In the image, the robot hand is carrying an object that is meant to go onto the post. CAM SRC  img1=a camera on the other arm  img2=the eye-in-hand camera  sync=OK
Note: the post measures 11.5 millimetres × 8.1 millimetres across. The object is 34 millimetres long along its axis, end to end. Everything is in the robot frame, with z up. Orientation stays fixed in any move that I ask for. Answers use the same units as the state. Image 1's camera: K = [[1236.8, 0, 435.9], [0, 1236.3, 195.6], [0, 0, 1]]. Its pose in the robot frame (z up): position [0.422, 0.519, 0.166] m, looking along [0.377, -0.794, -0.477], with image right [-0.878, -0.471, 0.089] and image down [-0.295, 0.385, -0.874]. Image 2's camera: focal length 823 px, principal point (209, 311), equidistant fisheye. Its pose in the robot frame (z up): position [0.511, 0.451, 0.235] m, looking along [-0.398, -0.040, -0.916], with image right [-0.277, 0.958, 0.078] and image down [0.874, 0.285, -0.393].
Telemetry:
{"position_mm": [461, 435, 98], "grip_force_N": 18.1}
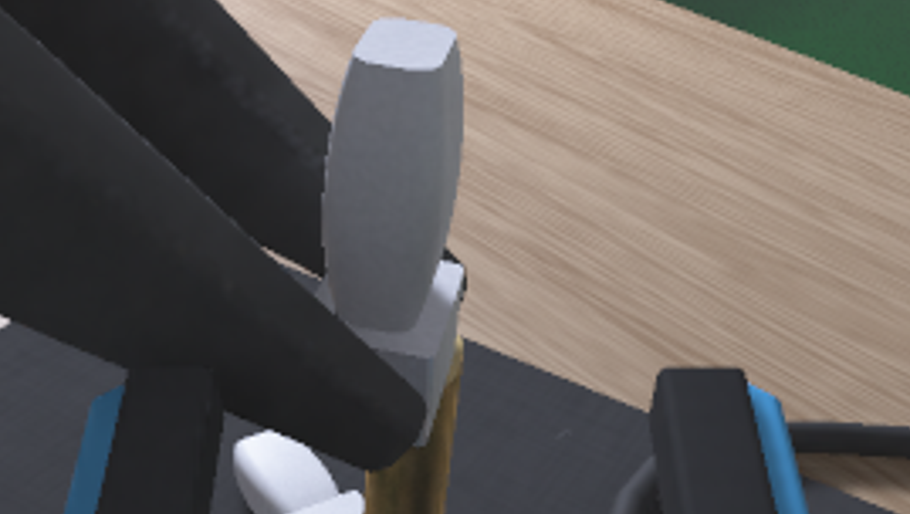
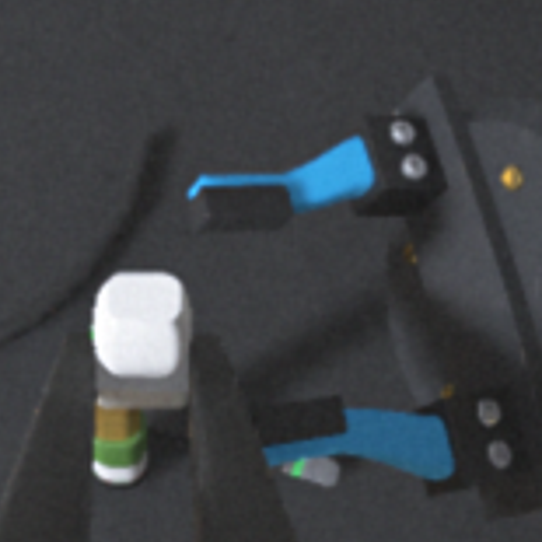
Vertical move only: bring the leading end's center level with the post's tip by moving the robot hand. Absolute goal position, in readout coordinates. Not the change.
[461, 435, 98]
